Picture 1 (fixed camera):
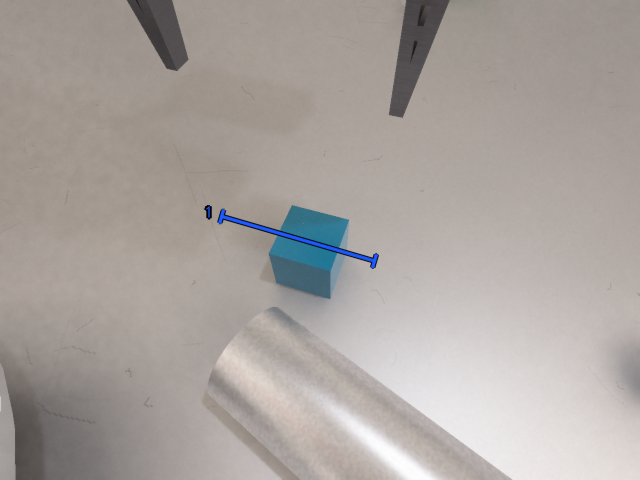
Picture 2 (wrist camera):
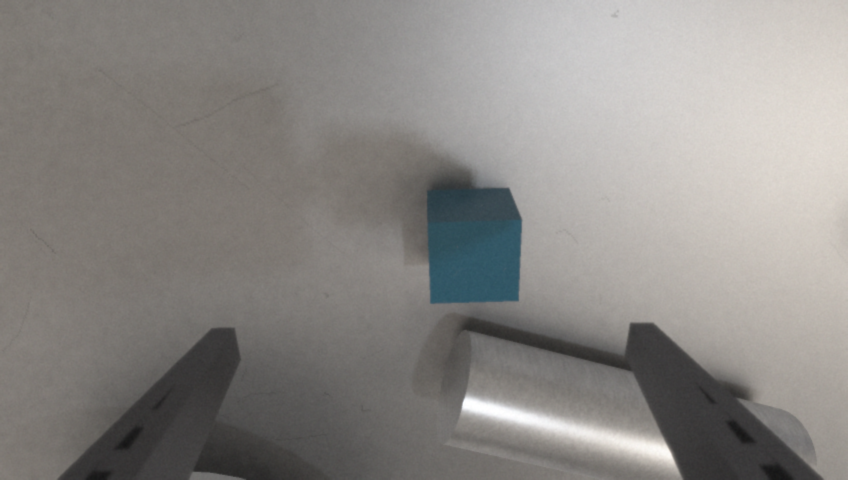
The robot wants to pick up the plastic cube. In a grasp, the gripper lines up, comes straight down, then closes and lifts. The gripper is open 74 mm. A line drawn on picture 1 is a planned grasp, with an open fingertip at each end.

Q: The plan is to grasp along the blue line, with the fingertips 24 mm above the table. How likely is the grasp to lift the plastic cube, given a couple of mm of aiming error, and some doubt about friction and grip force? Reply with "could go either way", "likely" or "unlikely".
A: likely

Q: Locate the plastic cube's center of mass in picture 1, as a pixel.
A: [311, 252]
